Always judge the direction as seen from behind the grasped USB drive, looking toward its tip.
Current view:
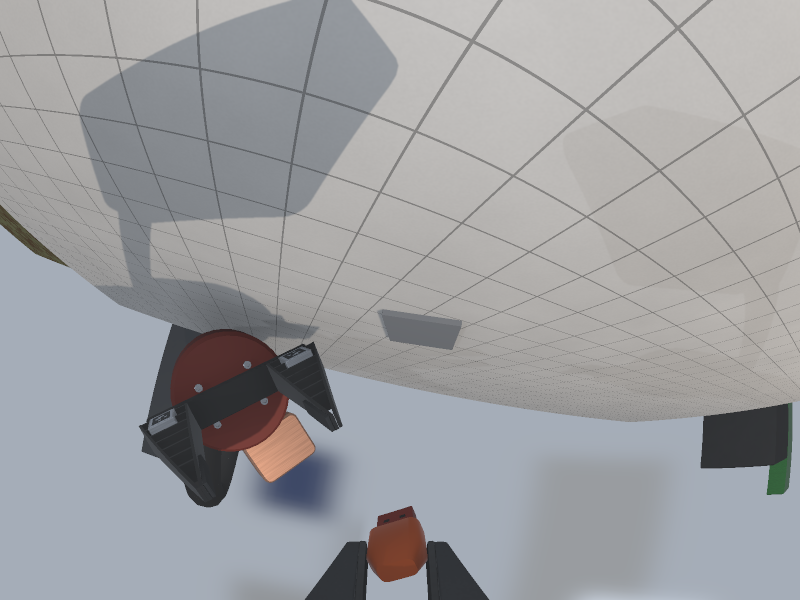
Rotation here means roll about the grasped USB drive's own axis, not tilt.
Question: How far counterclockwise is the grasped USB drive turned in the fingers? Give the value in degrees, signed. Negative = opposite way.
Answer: +21

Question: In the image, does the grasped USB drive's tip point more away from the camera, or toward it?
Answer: away

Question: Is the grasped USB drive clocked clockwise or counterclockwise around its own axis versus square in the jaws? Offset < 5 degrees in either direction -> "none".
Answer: counterclockwise
